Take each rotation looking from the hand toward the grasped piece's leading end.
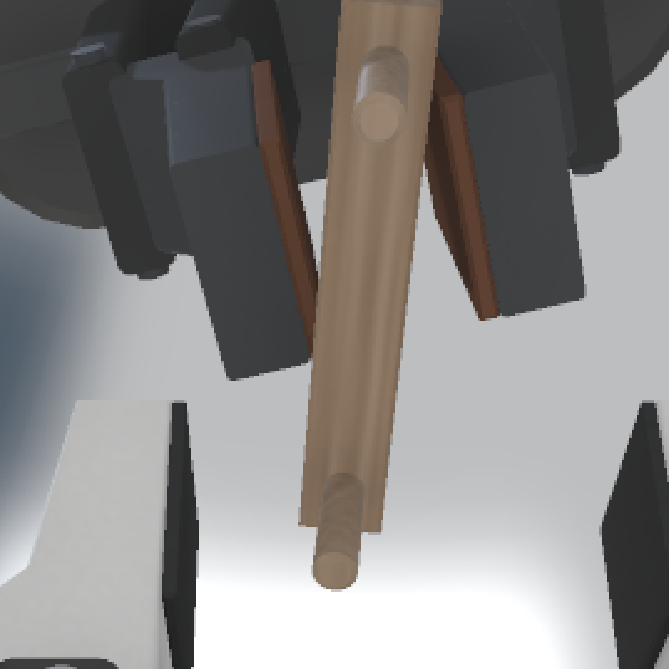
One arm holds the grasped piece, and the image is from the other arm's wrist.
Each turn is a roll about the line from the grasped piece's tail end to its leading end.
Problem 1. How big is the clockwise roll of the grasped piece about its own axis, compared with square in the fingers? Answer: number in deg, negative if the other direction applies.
-17
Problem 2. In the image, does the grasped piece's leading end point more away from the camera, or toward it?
toward
